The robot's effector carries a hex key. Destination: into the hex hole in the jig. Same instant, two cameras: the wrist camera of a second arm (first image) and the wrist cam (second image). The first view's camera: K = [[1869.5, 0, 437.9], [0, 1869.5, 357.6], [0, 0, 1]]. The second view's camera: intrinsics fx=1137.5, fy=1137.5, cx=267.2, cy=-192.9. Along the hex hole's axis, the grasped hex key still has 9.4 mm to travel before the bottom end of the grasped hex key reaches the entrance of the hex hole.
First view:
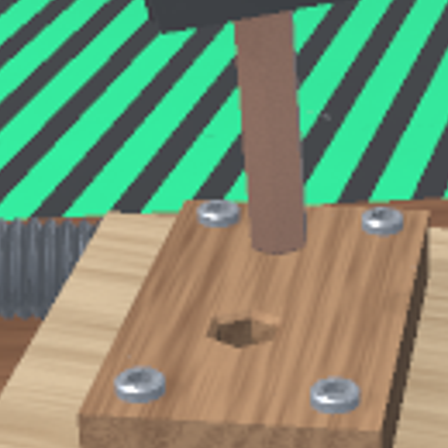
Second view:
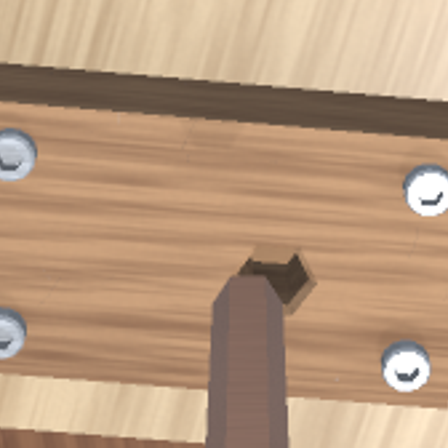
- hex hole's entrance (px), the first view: (245, 327)
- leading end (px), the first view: (279, 243)
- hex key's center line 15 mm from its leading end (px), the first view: (270, 120)
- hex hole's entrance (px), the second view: (273, 279)
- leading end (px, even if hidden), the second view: (247, 300)
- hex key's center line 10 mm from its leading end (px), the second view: (247, 372)
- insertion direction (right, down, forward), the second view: [0.00, -0.20, 0.98]
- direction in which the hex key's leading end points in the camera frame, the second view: [-0.02, -0.23, 0.97]
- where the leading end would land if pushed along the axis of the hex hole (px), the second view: (248, 246)
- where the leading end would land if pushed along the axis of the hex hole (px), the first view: (282, 317)
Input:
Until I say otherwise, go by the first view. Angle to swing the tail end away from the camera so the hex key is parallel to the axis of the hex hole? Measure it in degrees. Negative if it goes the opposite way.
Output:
1
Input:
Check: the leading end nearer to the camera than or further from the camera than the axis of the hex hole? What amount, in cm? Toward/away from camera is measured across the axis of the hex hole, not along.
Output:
0.22 cm further
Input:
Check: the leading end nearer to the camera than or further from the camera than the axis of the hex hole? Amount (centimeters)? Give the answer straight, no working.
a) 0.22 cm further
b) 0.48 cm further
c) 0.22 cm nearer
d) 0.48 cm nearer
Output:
a
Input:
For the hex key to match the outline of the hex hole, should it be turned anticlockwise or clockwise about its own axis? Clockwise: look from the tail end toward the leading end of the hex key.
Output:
clockwise
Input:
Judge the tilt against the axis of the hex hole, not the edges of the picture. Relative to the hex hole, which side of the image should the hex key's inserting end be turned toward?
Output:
Left
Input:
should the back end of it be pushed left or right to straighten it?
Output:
right
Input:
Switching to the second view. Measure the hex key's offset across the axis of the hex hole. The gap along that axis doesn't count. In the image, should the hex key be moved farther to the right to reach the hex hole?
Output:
Yes
